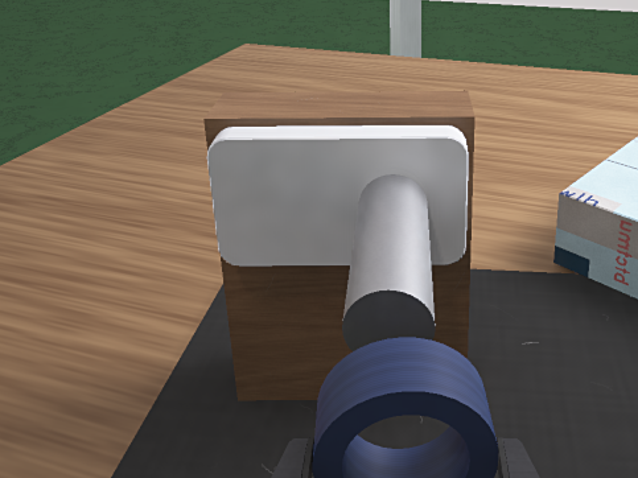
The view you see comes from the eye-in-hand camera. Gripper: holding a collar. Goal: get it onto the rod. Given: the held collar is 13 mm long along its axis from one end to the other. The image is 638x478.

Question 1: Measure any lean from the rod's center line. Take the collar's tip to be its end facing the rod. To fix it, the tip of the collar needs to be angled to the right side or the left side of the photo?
It needs to be angled to the right side.
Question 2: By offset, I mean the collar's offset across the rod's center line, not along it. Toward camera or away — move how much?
4.2 mm away from the camera.
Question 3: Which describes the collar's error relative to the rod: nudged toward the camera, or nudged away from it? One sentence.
It's nudged toward the camera.
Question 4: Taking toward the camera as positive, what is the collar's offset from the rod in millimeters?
4.2 mm
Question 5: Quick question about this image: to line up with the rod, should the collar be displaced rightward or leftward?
It should be displaced leftward.
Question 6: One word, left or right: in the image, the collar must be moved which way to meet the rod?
left
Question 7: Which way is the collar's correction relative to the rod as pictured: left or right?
Left
